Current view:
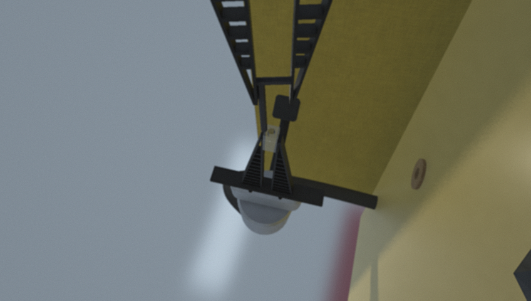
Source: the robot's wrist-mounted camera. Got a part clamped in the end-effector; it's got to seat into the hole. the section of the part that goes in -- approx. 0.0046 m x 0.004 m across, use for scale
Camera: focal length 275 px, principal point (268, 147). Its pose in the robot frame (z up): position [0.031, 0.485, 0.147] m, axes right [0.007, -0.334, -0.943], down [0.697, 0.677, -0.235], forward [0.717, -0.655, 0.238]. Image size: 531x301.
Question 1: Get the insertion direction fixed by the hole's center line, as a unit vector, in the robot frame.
[0.94, -0.30, 0.14]
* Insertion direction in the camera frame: [-0.03, 0.42, 0.91]
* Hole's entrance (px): (271, 131)
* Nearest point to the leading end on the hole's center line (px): (271, 130)
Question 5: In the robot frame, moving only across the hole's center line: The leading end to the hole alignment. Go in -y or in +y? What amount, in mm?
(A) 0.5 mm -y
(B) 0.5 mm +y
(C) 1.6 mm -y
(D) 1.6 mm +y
C
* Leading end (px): (264, 130)
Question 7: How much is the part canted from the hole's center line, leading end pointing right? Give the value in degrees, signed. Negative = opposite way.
4
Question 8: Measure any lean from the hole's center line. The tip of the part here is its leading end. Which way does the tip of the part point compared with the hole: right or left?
Right
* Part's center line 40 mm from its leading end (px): (261, 89)
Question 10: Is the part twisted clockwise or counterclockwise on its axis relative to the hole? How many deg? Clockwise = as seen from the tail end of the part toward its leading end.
Can't tell exactly from this view: probably between 7° clockwise and 34° counterclockwise. I'd look again from closer, or from another side.
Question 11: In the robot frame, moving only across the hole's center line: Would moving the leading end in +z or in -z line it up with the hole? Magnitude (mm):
-z, 4.9 mm
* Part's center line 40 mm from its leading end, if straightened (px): (265, 95)
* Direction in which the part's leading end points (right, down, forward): [0.03, 0.52, 0.85]
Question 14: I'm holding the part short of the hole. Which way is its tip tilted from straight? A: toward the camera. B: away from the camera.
A
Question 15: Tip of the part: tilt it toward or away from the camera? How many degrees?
Away, 6°
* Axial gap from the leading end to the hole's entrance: 1.2 mm
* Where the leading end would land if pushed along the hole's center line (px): (264, 130)
